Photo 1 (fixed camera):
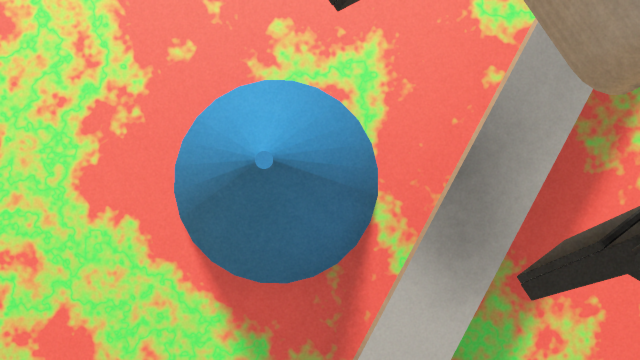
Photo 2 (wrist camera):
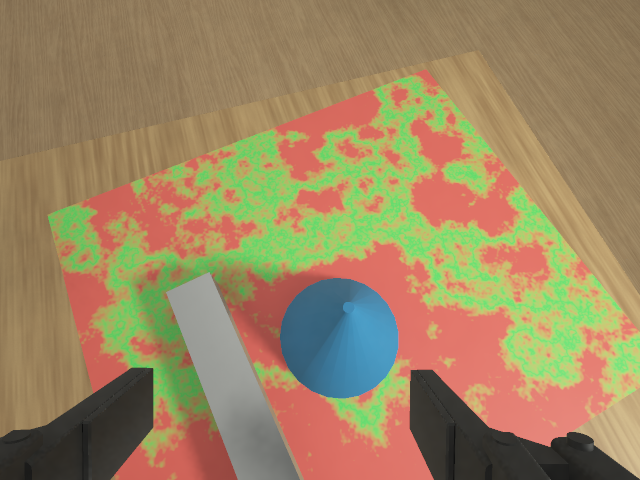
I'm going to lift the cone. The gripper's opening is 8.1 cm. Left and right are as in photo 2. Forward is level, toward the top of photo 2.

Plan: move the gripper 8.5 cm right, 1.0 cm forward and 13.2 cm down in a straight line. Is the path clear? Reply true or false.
false
